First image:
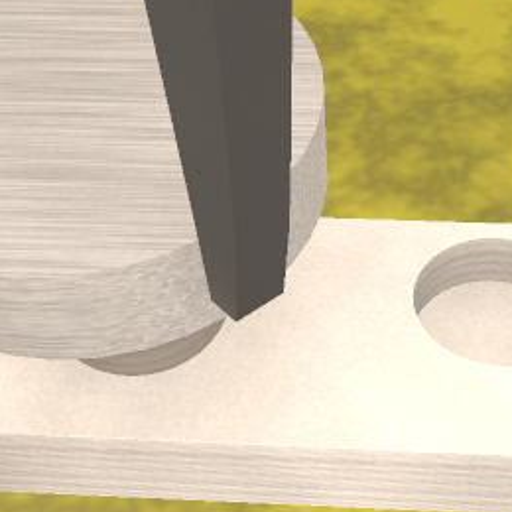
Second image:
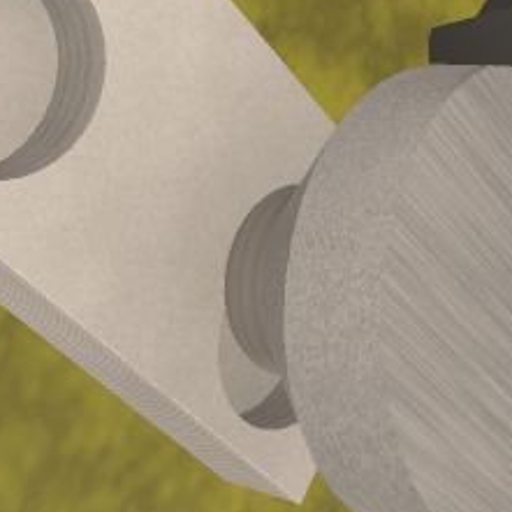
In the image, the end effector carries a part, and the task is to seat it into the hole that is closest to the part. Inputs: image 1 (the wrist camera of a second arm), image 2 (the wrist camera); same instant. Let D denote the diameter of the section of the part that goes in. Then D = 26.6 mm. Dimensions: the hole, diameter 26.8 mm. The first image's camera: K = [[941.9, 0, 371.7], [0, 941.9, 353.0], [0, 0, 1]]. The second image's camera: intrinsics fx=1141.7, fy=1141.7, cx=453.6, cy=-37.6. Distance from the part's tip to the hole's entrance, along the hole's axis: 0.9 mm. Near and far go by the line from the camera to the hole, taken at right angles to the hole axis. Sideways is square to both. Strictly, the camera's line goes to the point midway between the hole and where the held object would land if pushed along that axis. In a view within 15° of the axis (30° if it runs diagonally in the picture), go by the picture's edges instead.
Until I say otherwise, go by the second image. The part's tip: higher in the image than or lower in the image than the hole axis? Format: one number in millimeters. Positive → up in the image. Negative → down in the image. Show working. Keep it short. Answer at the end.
Leading end at (288, 277), hole at (288, 331)
Gap along the axis ≈ 0.9 mm
Pushed straight in, it lands at (284, 276)
Its miss has a component of 53.6 px up in the image
Scale that way ≈ 7.26 px/mm
Offset = 53.6 / 7.26 = 7.4 mm
So: +7.4
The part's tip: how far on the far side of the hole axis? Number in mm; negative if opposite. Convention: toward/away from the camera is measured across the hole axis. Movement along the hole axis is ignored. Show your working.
The second image: leading end at (288, 277), hole at (288, 331)
The first image: leading end at (144, 308), hole at (116, 284)
Let g be the gap along the axis, d the offset away from the second image's camera, and s the offset downward in the second image
s ≈ -7.4 mm
In the second image it looks -1.6 mm out along the axis: 0.73 g + 0.69 d + 0.02 s = -1.6
In the first image it looks 2.9 mm across the axis (right is positive): -1.0 d + 0.02 s = 2.9
Solving: g = 0.9 mm, d = -3.0 mm
So: -3.0
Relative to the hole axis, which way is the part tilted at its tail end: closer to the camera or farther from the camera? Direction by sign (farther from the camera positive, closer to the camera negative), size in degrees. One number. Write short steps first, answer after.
Leading end at (288, 277)
30 mm back along its center line: (458, 289)
If it were straight, that would be at (456, 302)
The difference has a component of 0.8 px farther from the camera
At about 4.53 px/mm, that's 0.8 / 4.53 = 0.2 mm
Its tail end leans asin(0.2 / 30) = 0° that way
So: 0
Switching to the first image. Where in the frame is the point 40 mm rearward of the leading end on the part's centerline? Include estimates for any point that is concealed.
(79, 96)
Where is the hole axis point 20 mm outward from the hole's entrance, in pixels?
(85, 186)
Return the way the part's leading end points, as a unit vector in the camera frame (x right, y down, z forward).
[-0.01, 0.59, 0.81]
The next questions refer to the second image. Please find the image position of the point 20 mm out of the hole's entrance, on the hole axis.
(395, 352)
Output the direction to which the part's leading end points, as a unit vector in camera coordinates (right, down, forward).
[-0.81, 0.10, 0.57]
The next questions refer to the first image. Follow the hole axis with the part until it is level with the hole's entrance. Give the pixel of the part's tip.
(145, 312)
